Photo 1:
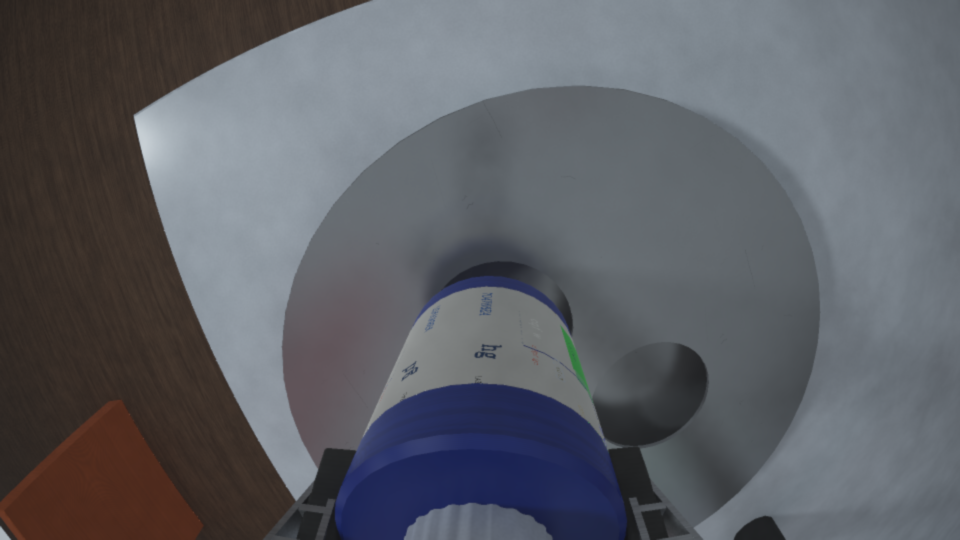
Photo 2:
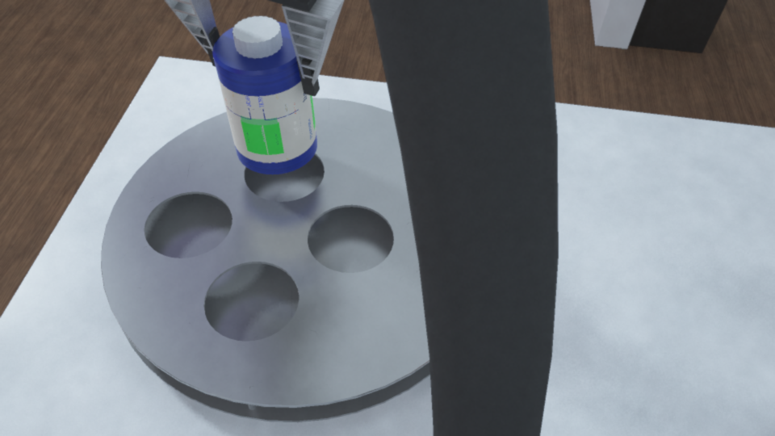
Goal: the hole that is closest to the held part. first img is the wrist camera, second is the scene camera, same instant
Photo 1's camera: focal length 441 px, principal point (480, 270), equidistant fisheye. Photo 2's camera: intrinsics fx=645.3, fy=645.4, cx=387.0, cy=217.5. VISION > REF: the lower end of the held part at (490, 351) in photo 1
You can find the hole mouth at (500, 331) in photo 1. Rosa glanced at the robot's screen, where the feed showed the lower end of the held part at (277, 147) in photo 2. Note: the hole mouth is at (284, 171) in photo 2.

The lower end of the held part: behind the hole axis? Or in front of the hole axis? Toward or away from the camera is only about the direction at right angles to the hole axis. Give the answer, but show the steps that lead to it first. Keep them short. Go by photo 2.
Photo 2: leading end at (277, 147), hole at (284, 171)
Photo 1: leading end at (490, 351), hole at (500, 331)
Let g be the gap along the axis, d the offset away from photo 2's camera, and s the offset to the right in photo 2
s ≈ -3.0 mm
In photo 2 it looks 19.4 mm out along the axis: 0.7 g + 0.72 d = 19.4
In photo 1 it looks 7.3 mm out along the axis: 0.42 g - 0.8 d - 0.42 s = 7.3
Solving: g = 23.0 mm, d = 4.5 mm
So: behind
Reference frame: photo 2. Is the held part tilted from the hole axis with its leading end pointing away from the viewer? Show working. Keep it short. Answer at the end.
If it were straight, the held part would be seen about 46° from end-on
It's seen about 48° from end-on
Its tail end leans 48 - 46 = 2° away from the viewer, so its leading end points toward the viewer
So: no
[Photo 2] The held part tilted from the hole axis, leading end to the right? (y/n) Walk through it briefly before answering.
Leading end at (277, 147)
50 mm back along its center line: (268, 97)
If it were straight, that would be at (271, 98)
The difference has a component of 2.3 px to the left
At about 1.38 px/mm, that's 2.3 / 1.38 = 1.7 mm
Its tail end leans asin(1.7 / 50) = 2° that way, so its leading end points to the right
So: yes
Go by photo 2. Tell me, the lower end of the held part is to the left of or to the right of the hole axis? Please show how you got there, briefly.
Leading end at (277, 147), hole at (284, 171)
Gap along the axis ≈ 23.1 mm
Pushed straight in, it lands at (280, 168)
Its miss has a component of 3.7 px to the left
Scale that way ≈ 1.23 px/mm
Offset = 3.7 / 1.23 = 3.0 mm
So: left
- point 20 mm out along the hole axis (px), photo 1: (502, 352)
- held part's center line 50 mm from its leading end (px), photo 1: (486, 428)
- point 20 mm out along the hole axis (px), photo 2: (282, 154)
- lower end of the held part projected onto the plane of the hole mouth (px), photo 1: (489, 327)
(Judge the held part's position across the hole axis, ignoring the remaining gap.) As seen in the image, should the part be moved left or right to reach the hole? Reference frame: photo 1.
Right
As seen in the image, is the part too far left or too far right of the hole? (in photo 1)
Too far left
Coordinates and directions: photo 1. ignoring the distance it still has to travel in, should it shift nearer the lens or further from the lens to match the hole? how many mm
further from the lens, 2.5 mm
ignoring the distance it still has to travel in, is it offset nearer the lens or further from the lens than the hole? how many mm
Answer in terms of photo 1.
nearer the lens, 2.5 mm
